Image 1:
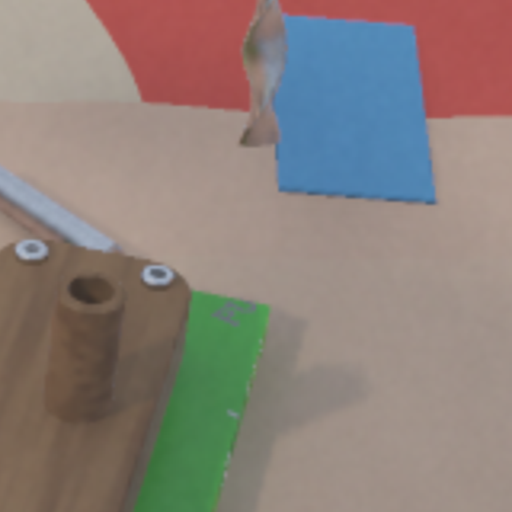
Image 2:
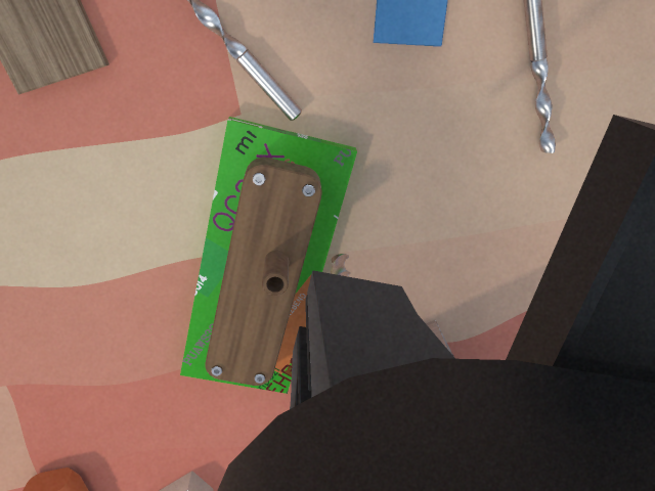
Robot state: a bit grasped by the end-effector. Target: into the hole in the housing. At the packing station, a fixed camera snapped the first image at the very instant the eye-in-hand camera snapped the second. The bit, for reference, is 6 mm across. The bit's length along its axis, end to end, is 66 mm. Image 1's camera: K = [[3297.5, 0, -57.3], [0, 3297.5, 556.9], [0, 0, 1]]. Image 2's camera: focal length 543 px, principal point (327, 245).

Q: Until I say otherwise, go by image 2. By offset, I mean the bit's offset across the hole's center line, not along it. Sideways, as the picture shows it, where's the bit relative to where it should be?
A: Too far right
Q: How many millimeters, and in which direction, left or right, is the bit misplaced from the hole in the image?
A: 22.7 mm, right
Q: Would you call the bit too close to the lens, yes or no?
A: Yes
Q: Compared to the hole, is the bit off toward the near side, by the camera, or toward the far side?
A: Toward the near side, 16.5 mm.
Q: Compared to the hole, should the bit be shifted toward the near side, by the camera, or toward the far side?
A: Toward the far side, 16.5 mm.
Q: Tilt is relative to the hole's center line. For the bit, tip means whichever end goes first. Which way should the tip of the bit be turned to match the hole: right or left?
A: Left
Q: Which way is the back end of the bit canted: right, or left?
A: It's canted left.
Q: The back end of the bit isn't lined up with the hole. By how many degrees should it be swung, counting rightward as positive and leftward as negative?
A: +4°
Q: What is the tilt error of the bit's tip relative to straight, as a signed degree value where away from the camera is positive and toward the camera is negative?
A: +6°
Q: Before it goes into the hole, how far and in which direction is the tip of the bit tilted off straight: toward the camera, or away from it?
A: 6° away from the camera
